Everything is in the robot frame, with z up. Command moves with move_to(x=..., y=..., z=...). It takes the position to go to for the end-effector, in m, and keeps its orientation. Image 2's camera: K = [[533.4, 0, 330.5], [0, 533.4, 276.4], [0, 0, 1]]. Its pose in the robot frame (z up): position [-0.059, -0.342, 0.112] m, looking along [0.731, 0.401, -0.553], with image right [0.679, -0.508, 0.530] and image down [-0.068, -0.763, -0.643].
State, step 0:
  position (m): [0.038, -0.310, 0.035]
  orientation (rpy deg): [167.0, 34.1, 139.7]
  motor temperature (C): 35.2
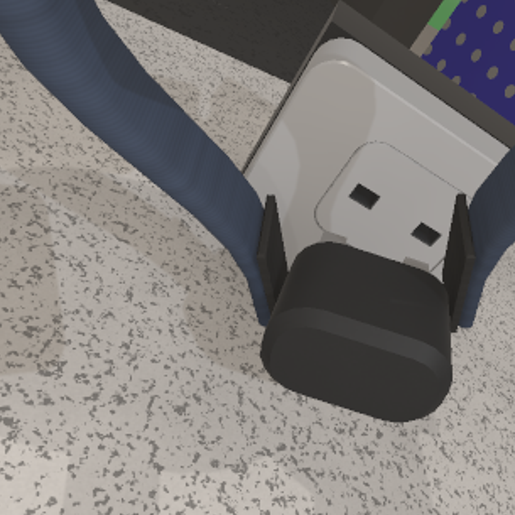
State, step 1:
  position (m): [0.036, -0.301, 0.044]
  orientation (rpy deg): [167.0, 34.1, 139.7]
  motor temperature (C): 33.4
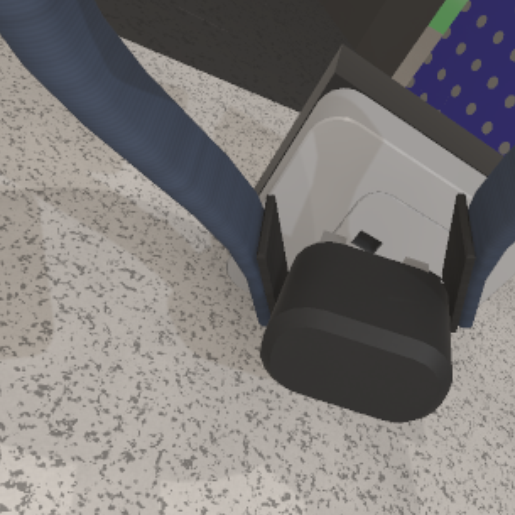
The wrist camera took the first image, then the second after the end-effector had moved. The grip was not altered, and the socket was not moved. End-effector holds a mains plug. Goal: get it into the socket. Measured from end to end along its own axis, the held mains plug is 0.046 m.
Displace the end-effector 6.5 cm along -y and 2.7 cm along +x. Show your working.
Now at [0.036, -0.301, 0.044]
Move by [0.027, -0.065, 0.000]
x: 0.036 + 0.027 = 0.063
y: -0.301 - 0.065 = -0.366
z: 0.044 + 0.000 = 0.044
So: move_to(x=0.063, y=-0.366, z=0.044)
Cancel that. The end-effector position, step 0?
[0.038, -0.310, 0.035]
